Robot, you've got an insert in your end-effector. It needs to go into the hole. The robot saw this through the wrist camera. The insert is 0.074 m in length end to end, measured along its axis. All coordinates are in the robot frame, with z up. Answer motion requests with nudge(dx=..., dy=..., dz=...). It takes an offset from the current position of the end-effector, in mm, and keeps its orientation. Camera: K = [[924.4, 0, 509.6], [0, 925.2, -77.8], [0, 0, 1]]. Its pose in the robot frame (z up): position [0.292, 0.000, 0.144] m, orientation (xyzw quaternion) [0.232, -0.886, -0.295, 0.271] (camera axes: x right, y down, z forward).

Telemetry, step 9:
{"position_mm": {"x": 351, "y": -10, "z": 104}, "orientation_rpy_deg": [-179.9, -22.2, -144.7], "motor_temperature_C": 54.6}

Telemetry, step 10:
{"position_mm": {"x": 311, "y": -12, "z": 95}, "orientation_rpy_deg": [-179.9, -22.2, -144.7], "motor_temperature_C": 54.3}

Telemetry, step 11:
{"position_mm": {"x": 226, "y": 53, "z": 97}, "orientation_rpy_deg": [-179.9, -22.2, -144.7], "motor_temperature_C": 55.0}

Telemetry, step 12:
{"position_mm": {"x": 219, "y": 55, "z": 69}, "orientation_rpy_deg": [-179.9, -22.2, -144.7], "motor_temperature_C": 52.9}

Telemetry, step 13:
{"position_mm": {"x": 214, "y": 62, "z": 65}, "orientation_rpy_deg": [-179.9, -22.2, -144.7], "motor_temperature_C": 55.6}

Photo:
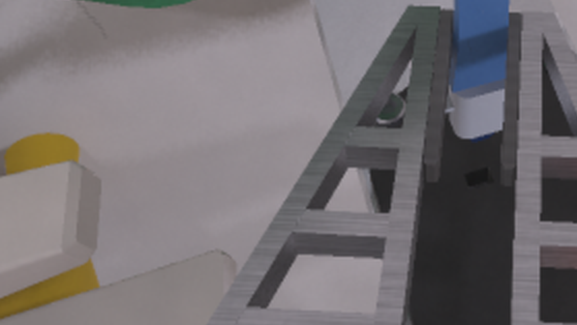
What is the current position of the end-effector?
{"x": 214, "y": 62, "z": 65}

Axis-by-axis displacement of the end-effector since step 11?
{"x": -12, "y": 9, "z": -32}

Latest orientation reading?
[-179.9, -22.2, -144.7]

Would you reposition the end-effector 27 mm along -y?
nudge(dx=0, dy=-27, dz=0)

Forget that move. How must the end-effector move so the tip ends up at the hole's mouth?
nudge(dx=-7, dy=9, dz=0)
